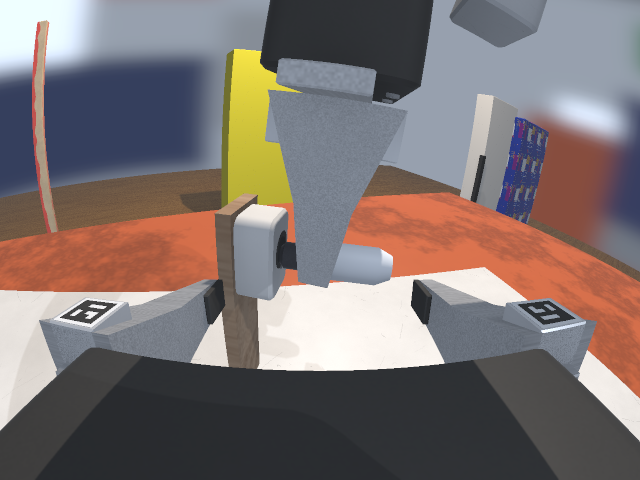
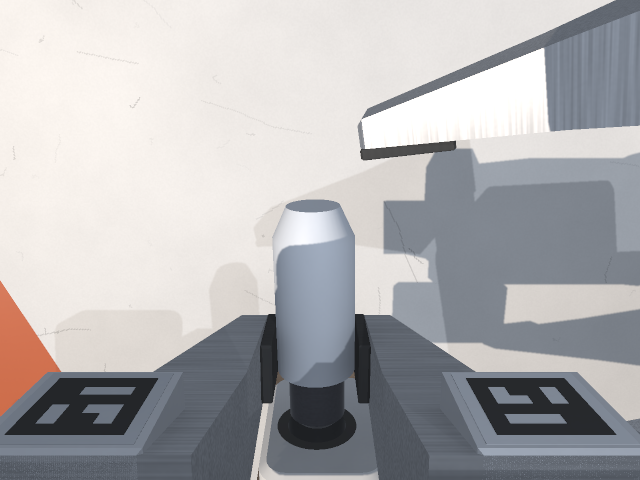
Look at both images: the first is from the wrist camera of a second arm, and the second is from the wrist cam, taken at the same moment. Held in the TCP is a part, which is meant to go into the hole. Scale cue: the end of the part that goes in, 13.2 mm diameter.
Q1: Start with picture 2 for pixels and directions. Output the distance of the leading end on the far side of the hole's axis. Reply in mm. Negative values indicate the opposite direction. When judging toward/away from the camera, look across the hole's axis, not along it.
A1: 2.7
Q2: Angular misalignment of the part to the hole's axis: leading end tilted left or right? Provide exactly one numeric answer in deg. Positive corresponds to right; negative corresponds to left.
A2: 1
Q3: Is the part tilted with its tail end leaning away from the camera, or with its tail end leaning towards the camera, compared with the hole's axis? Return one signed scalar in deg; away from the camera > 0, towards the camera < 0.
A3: -1
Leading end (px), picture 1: (281,254)
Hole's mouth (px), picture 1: (281,249)
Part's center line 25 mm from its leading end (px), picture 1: (332,261)
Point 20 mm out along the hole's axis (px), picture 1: (321,255)
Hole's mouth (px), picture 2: (316,424)
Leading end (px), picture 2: (317,416)
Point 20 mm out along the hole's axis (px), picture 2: (316,349)
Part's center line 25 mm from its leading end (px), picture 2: (315,324)
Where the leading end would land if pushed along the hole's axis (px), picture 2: (317,417)
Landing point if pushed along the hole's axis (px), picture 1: (281,254)
